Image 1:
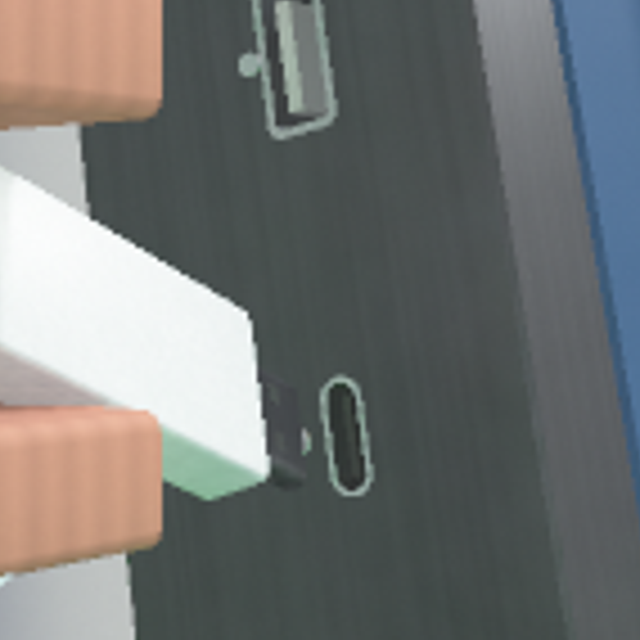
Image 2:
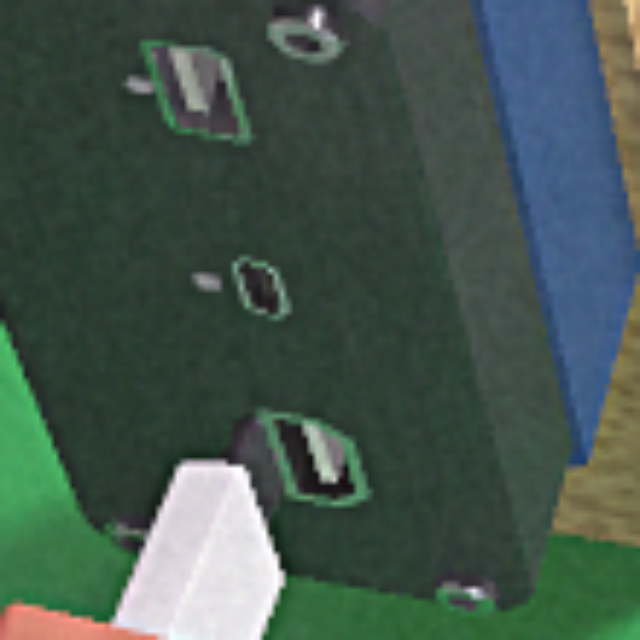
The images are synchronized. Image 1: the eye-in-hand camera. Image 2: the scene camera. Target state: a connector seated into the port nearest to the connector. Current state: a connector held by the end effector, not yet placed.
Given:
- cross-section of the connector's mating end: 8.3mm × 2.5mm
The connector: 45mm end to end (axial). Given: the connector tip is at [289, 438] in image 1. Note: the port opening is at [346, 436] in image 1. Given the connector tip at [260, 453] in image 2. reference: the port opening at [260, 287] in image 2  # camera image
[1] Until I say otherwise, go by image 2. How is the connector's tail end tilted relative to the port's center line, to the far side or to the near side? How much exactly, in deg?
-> near side, 18°
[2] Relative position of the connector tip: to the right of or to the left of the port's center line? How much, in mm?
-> right, 3 mm
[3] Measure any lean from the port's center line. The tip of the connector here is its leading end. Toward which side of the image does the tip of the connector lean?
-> Right
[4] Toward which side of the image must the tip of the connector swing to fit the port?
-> Left
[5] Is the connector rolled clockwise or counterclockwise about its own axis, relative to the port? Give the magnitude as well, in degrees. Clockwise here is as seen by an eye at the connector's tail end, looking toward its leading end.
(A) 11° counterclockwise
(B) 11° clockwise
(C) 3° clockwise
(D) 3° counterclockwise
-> A
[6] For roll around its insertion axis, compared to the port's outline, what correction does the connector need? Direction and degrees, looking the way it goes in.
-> Clockwise 11°
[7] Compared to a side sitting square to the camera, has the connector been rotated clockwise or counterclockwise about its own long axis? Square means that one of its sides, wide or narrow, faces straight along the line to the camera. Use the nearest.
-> counterclockwise
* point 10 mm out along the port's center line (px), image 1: [274, 437]
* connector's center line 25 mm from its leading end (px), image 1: [59, 314]
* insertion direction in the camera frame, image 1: [0.71, 0.07, 0.70]
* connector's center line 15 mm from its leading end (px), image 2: [201, 596]
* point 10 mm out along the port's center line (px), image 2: [226, 402]
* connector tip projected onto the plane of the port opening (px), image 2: [305, 298]
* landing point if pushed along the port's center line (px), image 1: [386, 436]
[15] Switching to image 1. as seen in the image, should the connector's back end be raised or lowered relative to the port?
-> it should be lowered.
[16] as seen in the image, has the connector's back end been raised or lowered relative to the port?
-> it's been raised.
